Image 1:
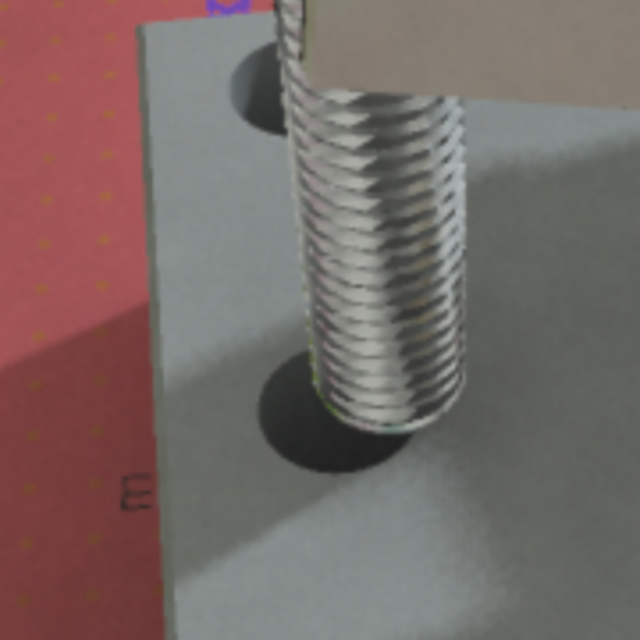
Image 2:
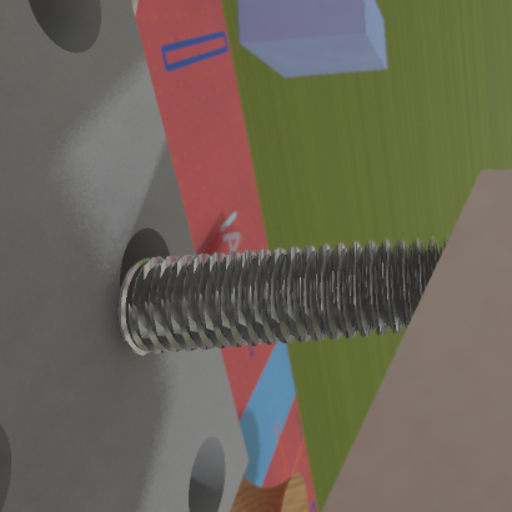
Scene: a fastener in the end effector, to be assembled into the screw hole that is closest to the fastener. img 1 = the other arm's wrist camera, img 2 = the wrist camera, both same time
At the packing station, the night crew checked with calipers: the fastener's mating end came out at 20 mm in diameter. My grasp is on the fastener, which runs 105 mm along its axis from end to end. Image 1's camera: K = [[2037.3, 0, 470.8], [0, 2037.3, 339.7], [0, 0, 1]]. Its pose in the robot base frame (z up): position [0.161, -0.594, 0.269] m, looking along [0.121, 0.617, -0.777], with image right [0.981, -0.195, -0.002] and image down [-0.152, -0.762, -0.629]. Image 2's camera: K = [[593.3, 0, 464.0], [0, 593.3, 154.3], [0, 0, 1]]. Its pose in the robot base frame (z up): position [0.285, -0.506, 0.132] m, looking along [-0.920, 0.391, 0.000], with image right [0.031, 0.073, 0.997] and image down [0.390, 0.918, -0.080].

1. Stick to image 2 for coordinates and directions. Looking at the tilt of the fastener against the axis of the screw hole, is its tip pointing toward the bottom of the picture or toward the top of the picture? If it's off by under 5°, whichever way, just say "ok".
ok
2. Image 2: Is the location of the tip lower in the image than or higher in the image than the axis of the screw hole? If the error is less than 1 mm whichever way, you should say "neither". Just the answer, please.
Lower
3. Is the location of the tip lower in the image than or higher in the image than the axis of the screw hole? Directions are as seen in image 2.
Lower
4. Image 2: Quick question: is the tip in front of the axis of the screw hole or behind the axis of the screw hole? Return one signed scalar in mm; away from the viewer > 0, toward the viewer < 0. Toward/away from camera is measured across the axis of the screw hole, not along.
-4.5
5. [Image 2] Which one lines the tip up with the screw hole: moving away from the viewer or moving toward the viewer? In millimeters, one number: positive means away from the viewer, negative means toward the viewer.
4.5
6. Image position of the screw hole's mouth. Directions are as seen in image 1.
(339, 407)
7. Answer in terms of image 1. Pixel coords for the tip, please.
(390, 376)
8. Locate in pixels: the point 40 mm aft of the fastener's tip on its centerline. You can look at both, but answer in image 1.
(377, 157)
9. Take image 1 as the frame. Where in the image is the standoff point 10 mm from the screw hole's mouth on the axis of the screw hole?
(335, 358)
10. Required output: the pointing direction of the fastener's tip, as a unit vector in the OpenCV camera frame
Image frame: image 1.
[0.00, 0.63, 0.77]
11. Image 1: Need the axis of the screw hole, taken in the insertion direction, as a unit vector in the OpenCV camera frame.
[0.00, 0.63, 0.78]
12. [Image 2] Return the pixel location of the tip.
(142, 305)
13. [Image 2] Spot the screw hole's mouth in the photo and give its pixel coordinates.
(148, 276)
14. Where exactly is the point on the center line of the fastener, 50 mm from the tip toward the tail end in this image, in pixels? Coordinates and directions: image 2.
(383, 286)
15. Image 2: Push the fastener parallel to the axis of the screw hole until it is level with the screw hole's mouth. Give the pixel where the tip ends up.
(135, 305)
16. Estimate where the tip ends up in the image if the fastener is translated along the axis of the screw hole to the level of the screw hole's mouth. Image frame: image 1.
(390, 383)
